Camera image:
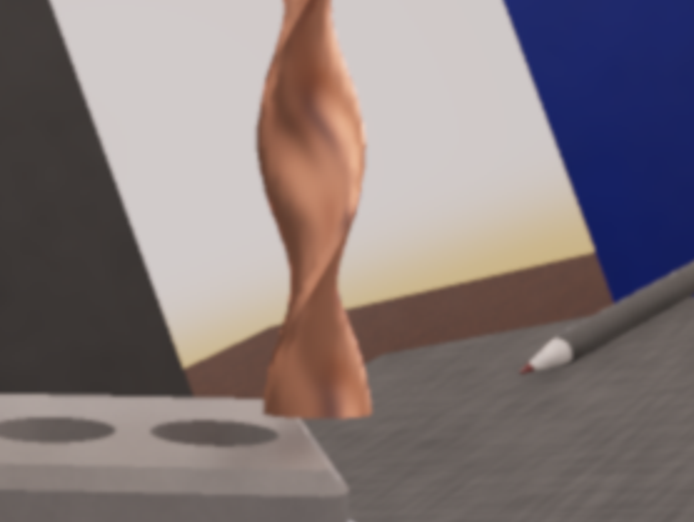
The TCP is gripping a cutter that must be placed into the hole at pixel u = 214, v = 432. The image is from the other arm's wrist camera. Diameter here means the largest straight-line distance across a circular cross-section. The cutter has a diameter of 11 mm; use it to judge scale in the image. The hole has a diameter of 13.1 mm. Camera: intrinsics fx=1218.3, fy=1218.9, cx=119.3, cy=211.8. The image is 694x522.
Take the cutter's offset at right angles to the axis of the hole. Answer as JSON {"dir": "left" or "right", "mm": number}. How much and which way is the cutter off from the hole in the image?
{"dir": "right", "mm": 10}
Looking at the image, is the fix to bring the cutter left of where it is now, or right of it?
The fix is to bring it left.
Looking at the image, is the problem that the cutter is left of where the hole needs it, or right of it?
It's right of it.
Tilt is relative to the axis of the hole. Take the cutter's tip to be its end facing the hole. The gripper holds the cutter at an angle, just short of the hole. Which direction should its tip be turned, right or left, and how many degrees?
Left, 3 degrees
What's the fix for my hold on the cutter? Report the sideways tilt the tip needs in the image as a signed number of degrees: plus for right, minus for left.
-3°
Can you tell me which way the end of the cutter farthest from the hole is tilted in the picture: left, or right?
Left
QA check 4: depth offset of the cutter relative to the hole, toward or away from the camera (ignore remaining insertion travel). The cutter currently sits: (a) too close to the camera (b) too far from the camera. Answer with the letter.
b
